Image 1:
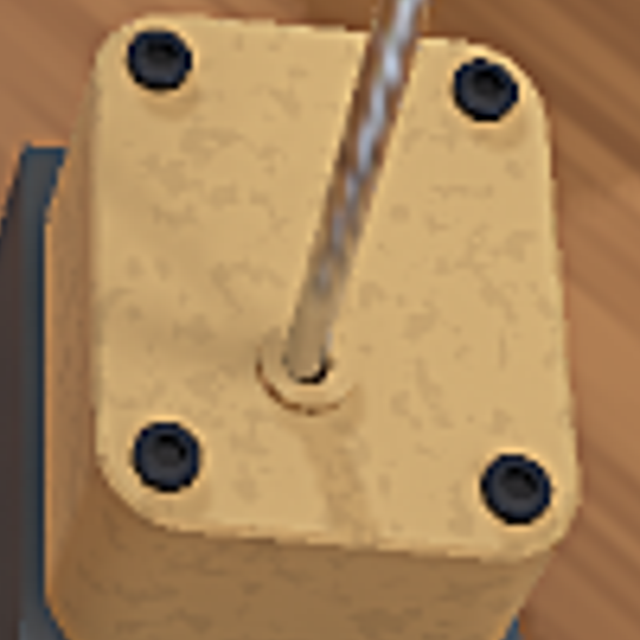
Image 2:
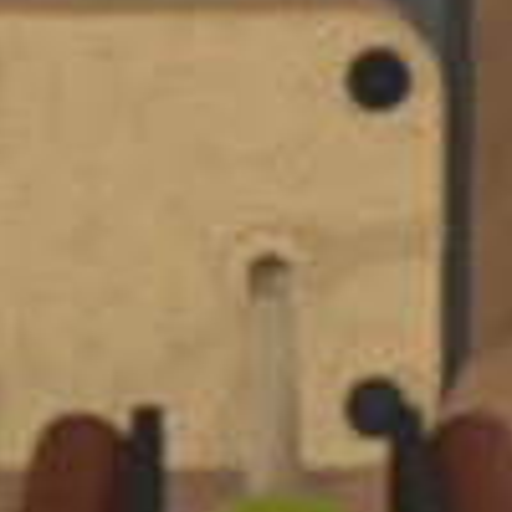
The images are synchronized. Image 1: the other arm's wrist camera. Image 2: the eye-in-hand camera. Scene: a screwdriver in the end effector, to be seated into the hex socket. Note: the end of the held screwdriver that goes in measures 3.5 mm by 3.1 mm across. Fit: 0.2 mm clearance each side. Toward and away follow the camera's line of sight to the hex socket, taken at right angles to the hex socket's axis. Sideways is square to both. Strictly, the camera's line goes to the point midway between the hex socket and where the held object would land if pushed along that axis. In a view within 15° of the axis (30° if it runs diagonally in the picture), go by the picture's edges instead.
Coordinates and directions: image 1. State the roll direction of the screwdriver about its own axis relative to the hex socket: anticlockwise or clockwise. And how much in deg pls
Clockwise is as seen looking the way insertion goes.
Unclear from this view: probably between 12° clockwise and 17° anticlockwise. A closer look or another angle would help.

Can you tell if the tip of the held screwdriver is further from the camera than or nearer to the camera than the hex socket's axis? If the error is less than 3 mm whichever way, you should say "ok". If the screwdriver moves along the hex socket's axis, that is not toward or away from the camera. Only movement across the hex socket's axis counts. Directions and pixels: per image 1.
ok

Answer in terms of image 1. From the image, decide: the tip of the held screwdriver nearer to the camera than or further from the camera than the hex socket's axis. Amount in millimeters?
0.9 mm nearer

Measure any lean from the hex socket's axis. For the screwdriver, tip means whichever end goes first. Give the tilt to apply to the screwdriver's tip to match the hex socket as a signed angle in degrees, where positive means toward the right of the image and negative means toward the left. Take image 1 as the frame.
-4°
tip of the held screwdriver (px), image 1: (303, 360)
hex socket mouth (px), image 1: (308, 362)
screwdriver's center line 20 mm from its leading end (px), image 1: (338, 236)
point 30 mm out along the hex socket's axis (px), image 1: (388, 179)
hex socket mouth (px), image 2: (268, 275)
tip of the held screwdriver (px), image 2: (276, 287)
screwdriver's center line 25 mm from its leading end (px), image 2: (276, 369)
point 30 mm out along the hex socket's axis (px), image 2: (273, 348)
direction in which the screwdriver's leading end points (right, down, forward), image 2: [0.00, -0.25, 0.97]
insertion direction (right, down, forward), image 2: [-0.01, -0.19, 0.98]
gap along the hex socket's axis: 1.4 mm
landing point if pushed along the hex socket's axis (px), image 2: (276, 284)
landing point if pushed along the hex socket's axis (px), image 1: (299, 368)
